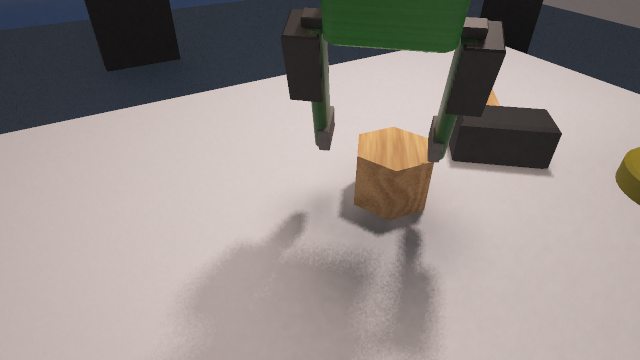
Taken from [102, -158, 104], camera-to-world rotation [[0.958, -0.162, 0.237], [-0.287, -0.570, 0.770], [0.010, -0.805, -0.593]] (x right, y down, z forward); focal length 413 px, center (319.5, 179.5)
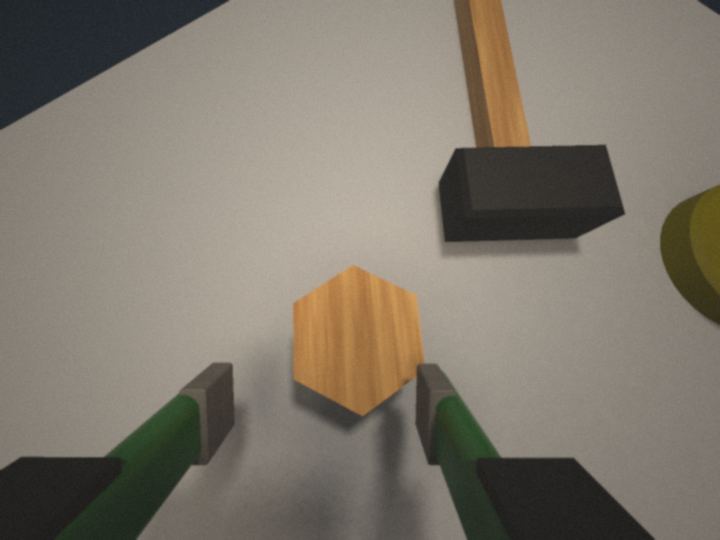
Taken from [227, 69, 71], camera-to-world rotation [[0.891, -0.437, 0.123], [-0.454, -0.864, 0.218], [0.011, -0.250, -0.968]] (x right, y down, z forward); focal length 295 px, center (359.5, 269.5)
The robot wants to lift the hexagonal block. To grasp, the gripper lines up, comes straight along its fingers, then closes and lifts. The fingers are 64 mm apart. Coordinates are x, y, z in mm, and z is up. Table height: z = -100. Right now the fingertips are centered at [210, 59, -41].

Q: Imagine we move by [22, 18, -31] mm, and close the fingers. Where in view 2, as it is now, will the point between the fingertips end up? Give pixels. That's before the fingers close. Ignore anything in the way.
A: [357, 325]

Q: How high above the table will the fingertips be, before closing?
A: 28 mm

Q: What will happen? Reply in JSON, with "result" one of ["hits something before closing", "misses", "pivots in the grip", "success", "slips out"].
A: {"result": "success"}
